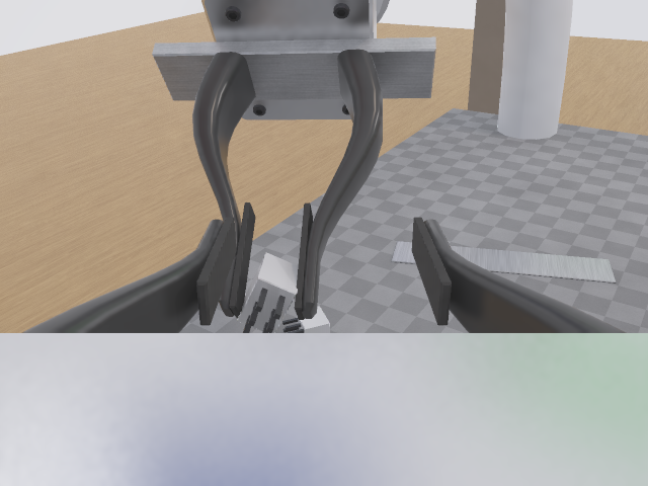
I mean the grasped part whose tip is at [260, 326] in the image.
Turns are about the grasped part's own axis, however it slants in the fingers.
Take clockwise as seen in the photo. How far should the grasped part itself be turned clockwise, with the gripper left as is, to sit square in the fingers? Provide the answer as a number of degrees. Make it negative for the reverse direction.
-27
